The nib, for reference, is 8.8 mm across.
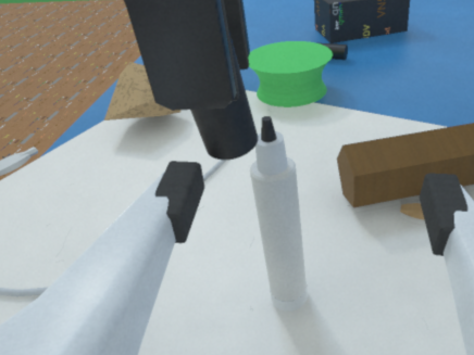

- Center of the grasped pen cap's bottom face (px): [232, 143]
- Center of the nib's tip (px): [266, 118]
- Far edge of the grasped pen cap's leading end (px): [230, 128]
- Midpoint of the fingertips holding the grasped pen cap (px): [209, 84]
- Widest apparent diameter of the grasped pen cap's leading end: 53 px
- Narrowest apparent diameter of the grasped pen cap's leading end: 31 px
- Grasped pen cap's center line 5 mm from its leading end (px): [226, 125]
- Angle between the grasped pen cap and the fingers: 8°
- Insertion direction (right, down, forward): [0.05, 0.80, 0.60]
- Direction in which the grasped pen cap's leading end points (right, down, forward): [0.12, 0.72, 0.68]
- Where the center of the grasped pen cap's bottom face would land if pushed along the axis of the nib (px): [235, 156]
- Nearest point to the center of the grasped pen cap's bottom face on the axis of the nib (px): [264, 106]
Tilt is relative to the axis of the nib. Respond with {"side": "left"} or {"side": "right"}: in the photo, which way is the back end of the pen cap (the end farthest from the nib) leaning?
{"side": "left"}
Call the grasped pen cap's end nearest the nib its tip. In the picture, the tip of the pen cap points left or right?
right
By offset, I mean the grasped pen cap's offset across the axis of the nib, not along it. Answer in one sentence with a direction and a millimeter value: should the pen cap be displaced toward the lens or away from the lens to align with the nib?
It should be displaced 16.3 mm away from the lens.
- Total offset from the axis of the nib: 18.6 mm
